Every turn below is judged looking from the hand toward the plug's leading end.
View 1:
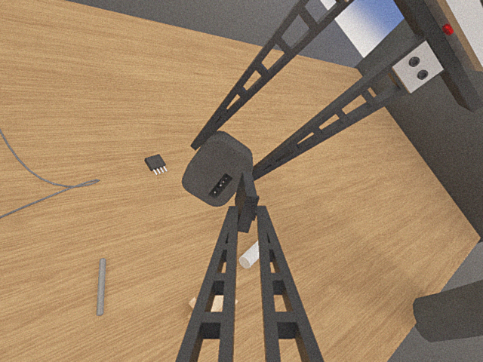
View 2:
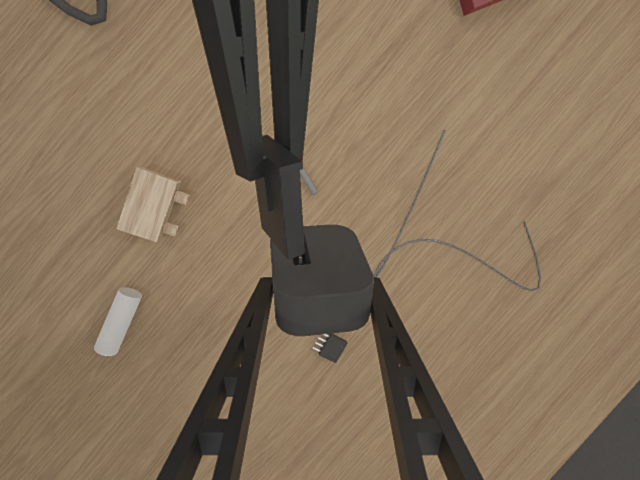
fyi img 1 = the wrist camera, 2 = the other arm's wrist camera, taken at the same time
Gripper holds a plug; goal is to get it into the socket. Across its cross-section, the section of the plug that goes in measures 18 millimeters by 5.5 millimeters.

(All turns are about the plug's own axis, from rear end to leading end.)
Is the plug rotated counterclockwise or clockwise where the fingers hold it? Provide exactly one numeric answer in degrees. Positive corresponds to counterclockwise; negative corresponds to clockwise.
-15.5

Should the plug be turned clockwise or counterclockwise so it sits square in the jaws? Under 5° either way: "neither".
counterclockwise
